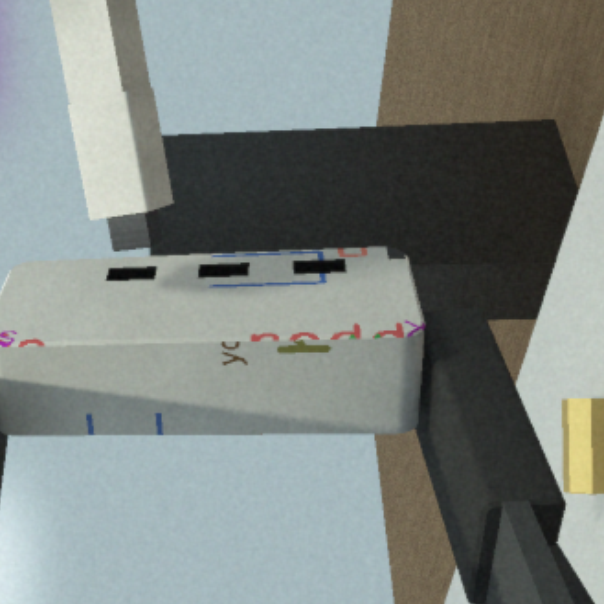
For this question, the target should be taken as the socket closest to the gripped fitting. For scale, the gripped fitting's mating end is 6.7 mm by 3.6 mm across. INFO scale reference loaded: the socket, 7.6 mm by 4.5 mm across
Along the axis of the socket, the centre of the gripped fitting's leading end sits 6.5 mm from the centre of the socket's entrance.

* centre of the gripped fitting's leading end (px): (138, 247)
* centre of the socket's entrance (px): (131, 273)
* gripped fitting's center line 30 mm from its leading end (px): (99, 40)
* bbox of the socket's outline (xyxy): [105, 266, 157, 281]
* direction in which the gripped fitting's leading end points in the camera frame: [0.20, 0.96, 0.20]
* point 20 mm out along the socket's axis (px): (119, 150)
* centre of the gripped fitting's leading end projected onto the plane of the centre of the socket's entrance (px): (141, 286)
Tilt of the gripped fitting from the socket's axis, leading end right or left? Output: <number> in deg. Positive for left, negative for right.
-5
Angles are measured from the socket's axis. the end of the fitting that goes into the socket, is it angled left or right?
right
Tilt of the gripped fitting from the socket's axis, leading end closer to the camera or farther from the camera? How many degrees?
closer, 19 deg
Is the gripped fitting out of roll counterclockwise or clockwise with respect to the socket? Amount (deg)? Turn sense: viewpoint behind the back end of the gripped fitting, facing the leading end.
clockwise, 24 deg
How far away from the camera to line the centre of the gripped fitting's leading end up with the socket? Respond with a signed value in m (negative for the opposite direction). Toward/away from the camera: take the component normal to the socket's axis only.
0.0046
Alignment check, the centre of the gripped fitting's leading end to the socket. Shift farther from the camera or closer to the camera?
farther
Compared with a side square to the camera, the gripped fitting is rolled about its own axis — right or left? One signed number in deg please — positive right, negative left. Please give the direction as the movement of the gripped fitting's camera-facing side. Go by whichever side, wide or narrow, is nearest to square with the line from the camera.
-33
